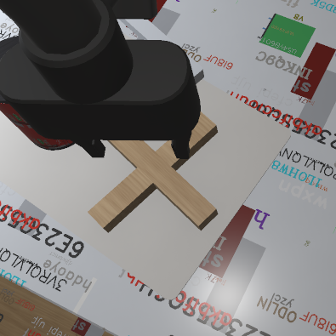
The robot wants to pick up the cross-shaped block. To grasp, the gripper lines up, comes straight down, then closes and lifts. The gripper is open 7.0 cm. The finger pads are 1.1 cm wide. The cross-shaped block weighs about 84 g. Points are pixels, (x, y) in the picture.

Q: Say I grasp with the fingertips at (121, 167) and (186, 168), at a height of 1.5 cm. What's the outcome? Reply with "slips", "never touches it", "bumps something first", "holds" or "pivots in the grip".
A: holds
